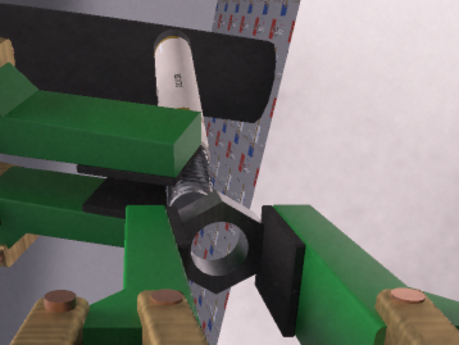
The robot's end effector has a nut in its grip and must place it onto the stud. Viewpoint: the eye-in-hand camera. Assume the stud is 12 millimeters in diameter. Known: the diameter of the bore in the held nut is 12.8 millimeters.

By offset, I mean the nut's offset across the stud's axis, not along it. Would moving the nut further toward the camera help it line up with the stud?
Yes
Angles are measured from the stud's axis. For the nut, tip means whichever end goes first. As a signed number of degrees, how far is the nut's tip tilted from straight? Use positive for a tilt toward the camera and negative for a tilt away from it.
-16.2°
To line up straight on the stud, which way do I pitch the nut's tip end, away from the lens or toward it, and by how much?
Toward the lens, 16.2°
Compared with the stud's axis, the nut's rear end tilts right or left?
right
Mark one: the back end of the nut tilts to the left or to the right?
right
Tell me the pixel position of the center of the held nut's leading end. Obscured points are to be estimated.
(212, 234)
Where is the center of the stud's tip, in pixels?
(192, 211)
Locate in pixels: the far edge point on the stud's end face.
(195, 230)
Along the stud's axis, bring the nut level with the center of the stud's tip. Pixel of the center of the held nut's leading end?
(210, 219)
